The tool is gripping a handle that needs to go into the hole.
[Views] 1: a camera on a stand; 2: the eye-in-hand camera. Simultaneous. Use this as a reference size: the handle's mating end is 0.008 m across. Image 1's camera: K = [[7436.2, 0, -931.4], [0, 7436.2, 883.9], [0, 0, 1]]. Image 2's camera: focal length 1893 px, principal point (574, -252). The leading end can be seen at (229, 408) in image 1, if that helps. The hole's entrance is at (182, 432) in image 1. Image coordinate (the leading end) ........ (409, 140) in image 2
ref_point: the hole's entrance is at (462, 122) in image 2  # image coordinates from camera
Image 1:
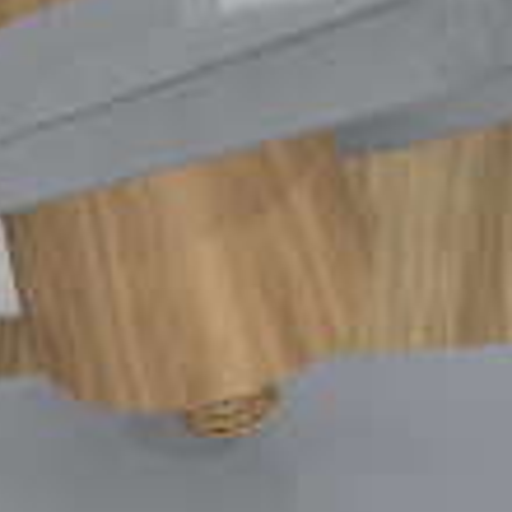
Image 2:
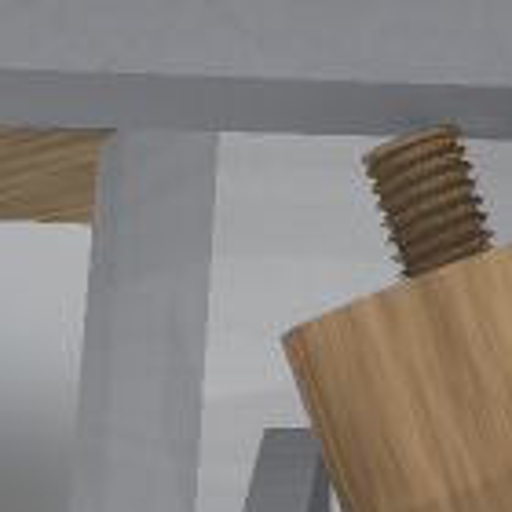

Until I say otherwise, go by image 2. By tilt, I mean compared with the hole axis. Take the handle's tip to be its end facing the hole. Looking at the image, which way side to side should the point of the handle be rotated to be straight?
Right
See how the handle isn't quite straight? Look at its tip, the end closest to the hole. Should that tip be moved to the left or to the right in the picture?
Right
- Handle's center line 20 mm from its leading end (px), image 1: (171, 197)
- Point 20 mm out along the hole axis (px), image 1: (206, 193)
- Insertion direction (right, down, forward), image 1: [-0.01, 0.85, 0.52]
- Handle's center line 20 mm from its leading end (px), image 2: (496, 408)
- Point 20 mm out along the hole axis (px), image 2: (455, 405)
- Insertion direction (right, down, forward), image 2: [0.00, -0.95, 0.31]
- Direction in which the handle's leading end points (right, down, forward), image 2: [-0.34, -0.90, 0.29]
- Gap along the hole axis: 1.4 mm
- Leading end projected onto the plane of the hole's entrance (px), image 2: (410, 122)
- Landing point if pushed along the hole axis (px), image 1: (228, 424)
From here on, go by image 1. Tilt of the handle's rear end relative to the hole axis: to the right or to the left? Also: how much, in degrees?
Left, 17°
